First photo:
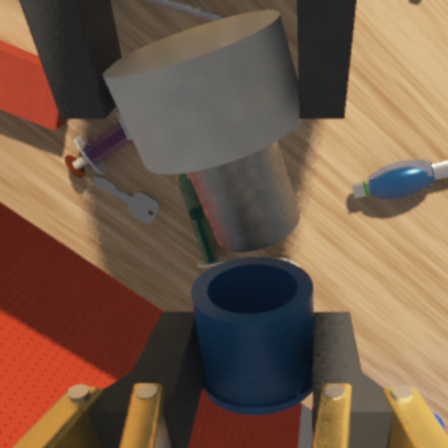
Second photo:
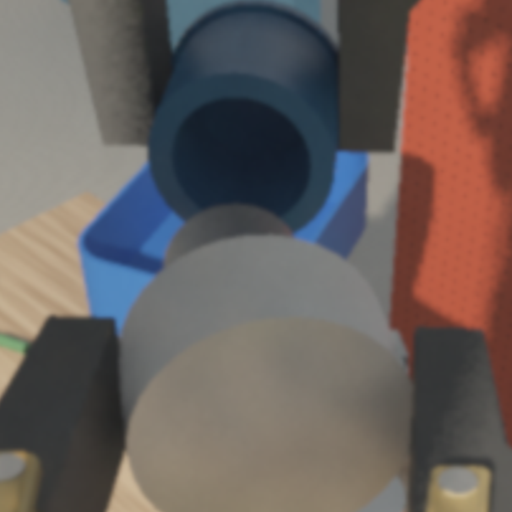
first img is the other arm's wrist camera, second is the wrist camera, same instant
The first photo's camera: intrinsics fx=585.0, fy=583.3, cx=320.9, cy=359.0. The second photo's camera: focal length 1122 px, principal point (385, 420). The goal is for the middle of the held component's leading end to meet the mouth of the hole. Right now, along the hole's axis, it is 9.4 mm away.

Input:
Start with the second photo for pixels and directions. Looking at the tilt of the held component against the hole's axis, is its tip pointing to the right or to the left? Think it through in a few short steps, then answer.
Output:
Tip at (231, 262)
30 mm back along its center line: (258, 367)
If it were straight, that would be at (206, 369)
The difference has a component of 50.3 px to the right
At about 6.75 px/mm, that's 50.3 / 6.75 = 7.5 mm
Its rear end leans asin(7.5 / 30) = 14° that way, so its tip points to the left
Final answer: Left

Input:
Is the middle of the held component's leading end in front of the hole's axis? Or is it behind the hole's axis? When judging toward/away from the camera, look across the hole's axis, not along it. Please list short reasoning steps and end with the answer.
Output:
The second photo: tip at (231, 262), hole at (241, 163)
The first photo: tip at (259, 229), hole at (252, 287)
Let g be the gap along the axis, d the offset away from the second photo's camera, and s the offset to the right in the second photo
s ≈ 2.4 mm
In the second photo it looks 16.3 mm out along the axis: 0.47 g + 0.88 d - 0.01 s = 16.3
In the first photo it looks 15.1 mm out along the axis: 0.84 g + 0.5 d + 0.22 s = 15.1
Solving: g = 9.2 mm, d = 13.6 mm
Final answer: Behind
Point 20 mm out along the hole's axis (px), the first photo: (246, 216)
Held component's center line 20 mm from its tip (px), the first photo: (233, 158)
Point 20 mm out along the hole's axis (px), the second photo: (226, 223)
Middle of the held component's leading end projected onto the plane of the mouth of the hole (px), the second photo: (238, 234)
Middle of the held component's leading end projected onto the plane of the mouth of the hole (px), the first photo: (261, 260)

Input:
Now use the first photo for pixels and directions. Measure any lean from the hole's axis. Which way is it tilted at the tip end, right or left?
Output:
right

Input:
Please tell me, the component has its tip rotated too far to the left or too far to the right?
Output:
Too far to the right.

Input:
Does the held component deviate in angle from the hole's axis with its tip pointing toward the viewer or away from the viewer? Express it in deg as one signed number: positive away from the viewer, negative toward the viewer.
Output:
-2

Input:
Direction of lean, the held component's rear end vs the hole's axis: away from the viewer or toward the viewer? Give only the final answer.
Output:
Away

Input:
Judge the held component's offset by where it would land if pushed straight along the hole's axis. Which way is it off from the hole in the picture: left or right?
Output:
Right

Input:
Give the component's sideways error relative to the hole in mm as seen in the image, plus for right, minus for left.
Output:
+3.1 mm
